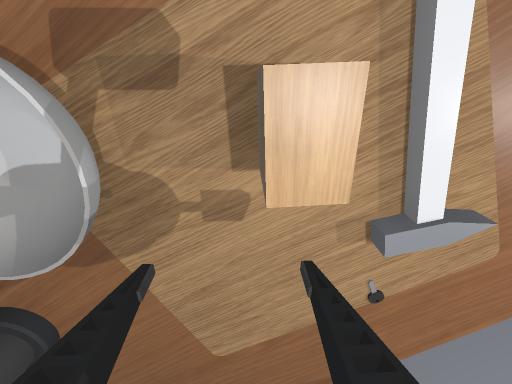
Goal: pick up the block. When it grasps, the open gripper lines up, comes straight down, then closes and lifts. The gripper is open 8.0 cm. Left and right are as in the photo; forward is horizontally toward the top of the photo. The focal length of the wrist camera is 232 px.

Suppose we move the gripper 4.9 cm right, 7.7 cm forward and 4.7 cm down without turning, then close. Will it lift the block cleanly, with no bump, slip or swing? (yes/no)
yes

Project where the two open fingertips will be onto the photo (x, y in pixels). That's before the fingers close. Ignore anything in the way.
[242, 110] and [373, 111]

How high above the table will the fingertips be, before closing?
5.1 cm

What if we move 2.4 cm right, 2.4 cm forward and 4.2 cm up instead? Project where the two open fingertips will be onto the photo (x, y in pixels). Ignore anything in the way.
[171, 302] and [399, 295]

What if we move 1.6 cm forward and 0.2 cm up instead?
[147, 245] and [303, 243]

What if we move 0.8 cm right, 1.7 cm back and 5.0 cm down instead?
[192, 238] and [295, 236]

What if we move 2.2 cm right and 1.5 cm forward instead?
[192, 244] and [343, 241]

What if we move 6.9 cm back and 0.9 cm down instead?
[177, 334] and [289, 330]

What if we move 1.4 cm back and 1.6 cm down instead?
[167, 267] and [293, 264]

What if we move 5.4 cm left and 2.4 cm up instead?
[10, 311] and [193, 306]

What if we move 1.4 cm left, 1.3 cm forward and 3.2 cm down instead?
[147, 218] and [270, 216]
